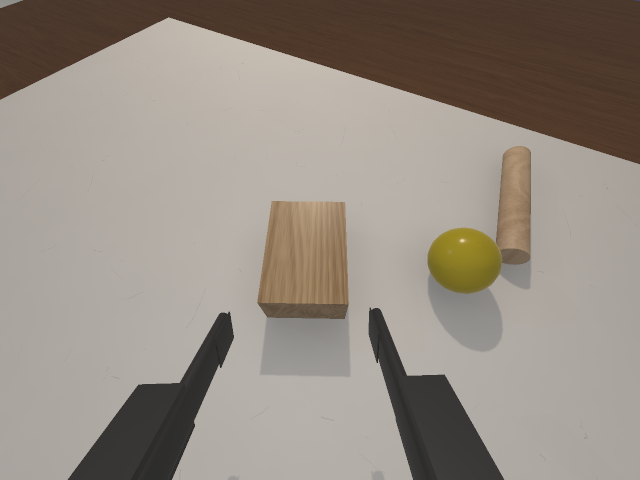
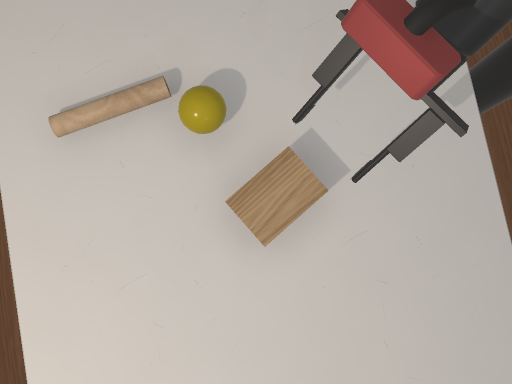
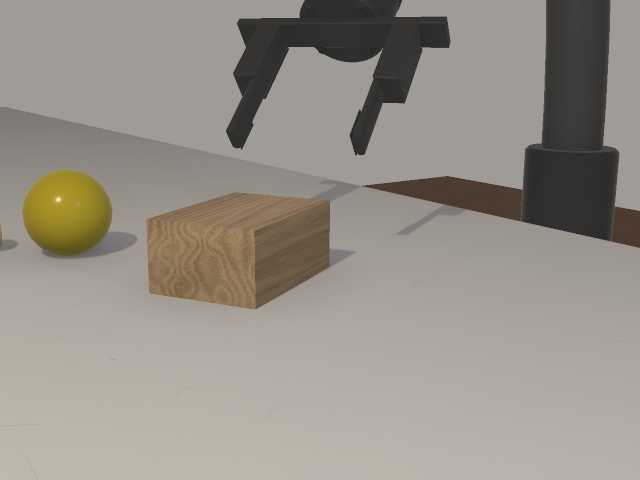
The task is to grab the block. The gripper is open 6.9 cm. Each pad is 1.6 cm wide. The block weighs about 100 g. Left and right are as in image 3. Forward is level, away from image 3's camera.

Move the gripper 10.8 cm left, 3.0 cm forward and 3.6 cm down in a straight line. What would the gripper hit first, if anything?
Nothing
